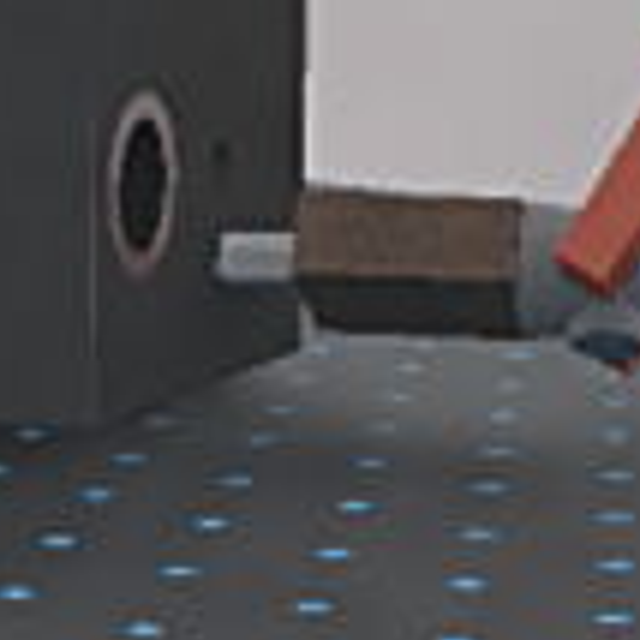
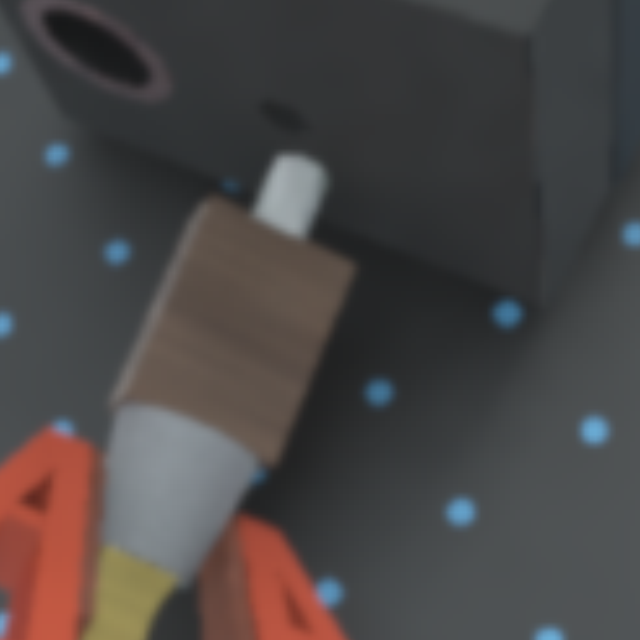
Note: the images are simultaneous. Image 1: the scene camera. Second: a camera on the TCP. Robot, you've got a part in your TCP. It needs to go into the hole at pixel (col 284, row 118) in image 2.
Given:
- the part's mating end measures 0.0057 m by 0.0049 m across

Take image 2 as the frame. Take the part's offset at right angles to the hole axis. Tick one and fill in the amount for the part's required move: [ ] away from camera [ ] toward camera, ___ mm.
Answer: Toward camera, 8.4 mm

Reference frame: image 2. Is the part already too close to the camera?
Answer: No

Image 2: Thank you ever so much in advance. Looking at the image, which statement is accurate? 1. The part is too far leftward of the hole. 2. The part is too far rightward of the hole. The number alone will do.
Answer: 2

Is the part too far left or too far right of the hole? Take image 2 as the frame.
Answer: right

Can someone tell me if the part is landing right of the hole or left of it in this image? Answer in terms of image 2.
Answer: It's landing right of it.

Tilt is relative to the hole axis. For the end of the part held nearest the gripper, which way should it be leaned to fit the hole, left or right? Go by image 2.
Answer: left

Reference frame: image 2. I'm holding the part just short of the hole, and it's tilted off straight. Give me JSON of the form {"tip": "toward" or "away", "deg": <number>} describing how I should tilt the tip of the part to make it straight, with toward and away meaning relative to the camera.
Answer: {"tip": "toward", "deg": 3}

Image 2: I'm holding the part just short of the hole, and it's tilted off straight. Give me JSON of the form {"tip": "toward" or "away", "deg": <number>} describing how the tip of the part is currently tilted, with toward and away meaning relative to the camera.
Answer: {"tip": "away", "deg": 3}

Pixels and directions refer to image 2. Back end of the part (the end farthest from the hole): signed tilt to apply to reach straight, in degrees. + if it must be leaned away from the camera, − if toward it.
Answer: 3°
